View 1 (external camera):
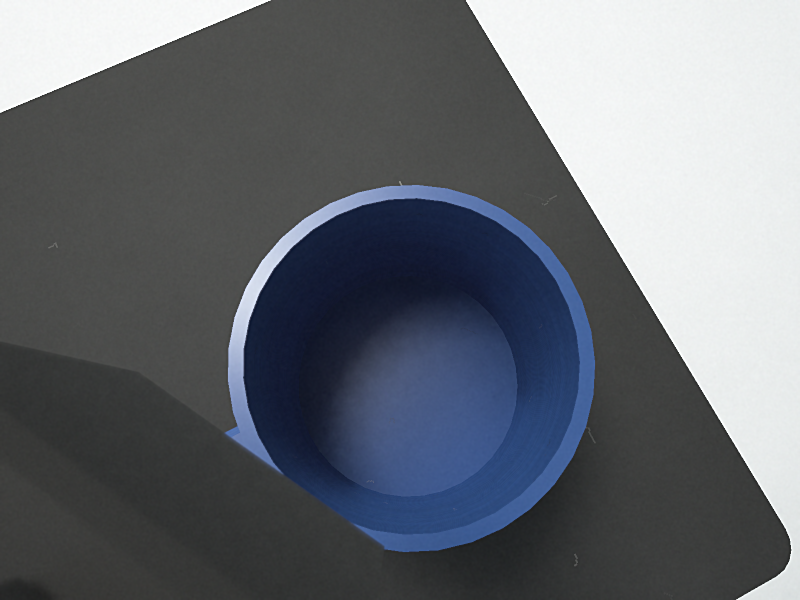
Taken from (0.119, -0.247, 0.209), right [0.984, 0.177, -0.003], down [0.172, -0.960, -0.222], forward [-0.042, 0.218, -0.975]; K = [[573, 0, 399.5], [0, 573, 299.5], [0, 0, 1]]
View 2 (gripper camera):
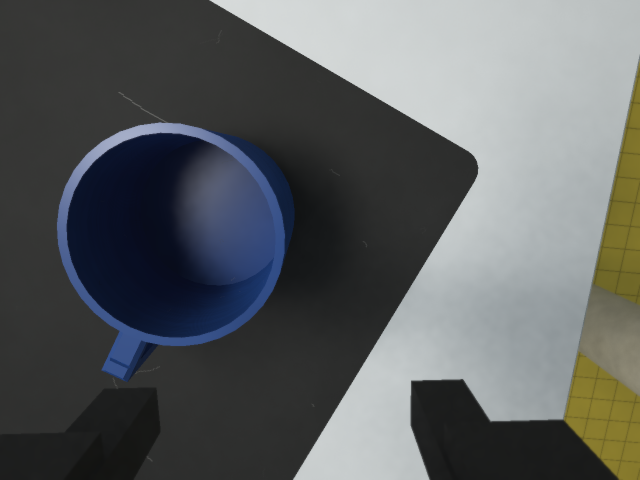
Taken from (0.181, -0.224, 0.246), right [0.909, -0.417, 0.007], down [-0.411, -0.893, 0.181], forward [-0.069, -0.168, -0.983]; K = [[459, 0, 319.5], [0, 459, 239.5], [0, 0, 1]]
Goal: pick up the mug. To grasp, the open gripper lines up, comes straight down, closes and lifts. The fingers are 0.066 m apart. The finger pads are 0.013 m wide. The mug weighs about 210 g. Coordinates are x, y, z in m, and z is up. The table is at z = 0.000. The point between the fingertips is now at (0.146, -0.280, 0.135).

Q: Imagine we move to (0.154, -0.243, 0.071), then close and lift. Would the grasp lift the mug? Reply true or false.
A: true

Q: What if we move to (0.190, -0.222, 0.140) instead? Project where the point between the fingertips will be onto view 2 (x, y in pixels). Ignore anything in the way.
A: (349, 125)

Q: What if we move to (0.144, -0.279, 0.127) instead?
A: (280, 390)
